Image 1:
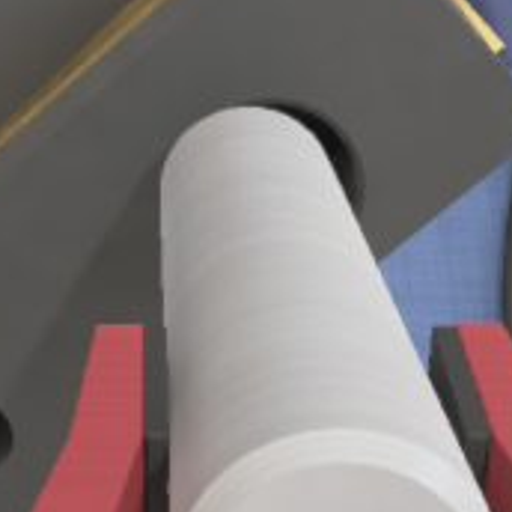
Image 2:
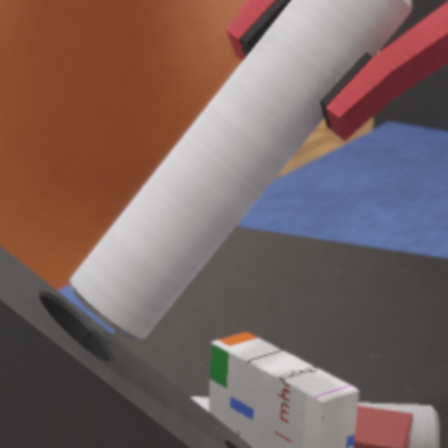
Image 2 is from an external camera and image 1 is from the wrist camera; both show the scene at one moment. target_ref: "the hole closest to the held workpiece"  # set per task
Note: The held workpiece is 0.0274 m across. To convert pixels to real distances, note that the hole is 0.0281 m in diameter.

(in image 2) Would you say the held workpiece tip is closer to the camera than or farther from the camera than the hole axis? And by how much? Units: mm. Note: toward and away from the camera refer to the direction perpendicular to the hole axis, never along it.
Closer, 3.8 mm
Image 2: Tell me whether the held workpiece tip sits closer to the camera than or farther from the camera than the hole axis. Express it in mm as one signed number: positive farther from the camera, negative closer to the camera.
-3.8
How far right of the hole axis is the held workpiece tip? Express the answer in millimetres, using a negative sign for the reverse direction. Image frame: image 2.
+3.0
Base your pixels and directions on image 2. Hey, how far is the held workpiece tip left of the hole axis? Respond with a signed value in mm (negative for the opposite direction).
-3.0
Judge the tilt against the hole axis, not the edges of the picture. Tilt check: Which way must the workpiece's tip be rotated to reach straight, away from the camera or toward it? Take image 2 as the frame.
The tip must be rotated 1.9° away from the camera.
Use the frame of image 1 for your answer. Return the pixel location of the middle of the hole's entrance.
[272, 188]
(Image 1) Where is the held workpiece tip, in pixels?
[245, 187]
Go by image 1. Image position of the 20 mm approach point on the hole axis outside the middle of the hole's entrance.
[271, 223]
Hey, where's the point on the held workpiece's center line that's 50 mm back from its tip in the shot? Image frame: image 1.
[271, 296]
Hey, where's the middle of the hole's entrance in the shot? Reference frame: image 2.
[77, 326]
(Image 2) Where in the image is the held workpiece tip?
[103, 313]
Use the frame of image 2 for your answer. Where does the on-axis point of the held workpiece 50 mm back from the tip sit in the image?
[213, 177]
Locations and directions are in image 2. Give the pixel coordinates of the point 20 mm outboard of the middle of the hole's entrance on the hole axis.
[123, 277]
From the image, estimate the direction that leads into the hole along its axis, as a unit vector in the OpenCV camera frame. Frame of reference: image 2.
[-0.67, 0.70, 0.25]
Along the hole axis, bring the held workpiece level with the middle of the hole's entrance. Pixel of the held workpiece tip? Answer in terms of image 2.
[82, 335]
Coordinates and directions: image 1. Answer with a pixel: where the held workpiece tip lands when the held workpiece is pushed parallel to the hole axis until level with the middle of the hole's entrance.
[247, 173]
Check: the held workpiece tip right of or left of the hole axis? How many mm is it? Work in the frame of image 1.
Left, 4.2 mm
